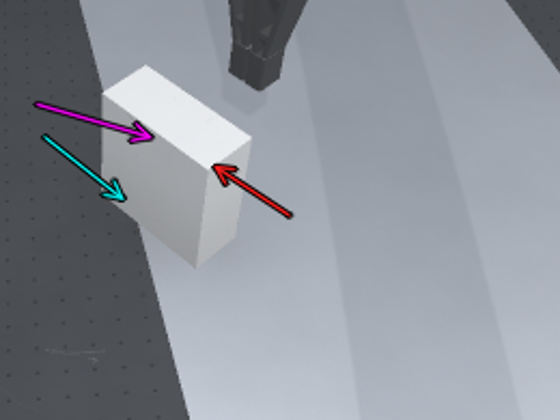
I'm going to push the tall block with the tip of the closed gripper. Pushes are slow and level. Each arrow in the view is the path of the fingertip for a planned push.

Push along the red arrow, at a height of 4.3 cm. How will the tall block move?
It slides along with almost no turn.
